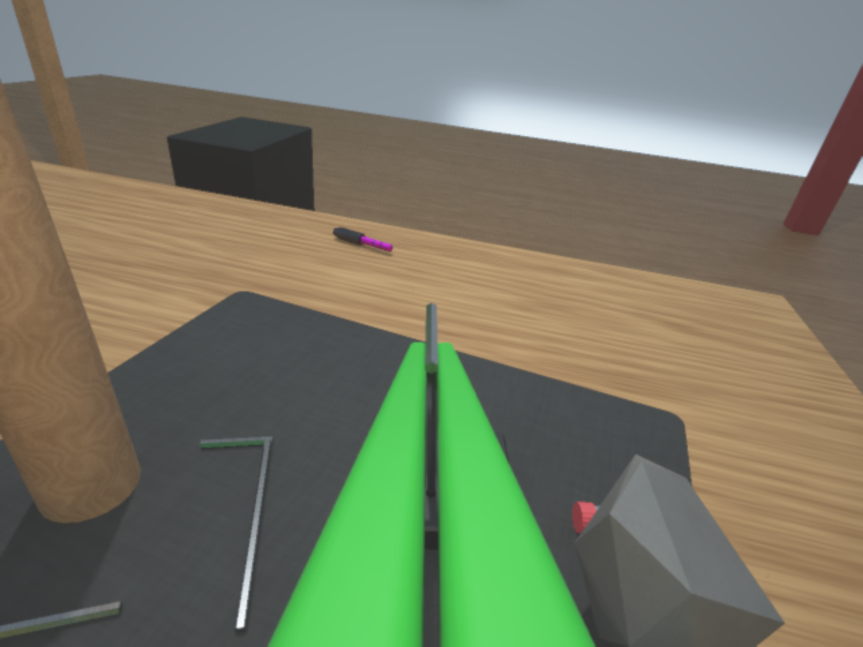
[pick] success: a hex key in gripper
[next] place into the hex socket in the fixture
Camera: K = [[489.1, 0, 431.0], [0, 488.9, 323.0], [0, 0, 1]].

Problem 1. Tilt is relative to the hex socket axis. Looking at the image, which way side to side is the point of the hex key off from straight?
Right

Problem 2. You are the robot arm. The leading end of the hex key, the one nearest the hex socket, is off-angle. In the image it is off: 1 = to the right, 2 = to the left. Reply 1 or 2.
1

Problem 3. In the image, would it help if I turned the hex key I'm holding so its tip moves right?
No
